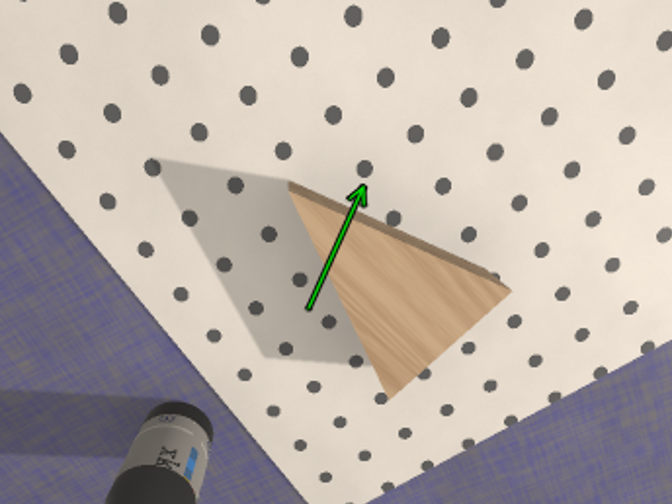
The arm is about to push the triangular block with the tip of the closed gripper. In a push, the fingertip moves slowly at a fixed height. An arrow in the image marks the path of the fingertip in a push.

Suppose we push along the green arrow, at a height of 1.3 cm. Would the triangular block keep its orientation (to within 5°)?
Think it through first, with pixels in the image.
The push goes from (308, 308) to (363, 187).
In the image, it goes mostly up.
The center of mass is at (392, 287). Projected to the push's height, it's at (390, 283).
The push's line passes left of the center of mass.
Pushing up, left of the center of mass, turns it clockwise.
Answer: No
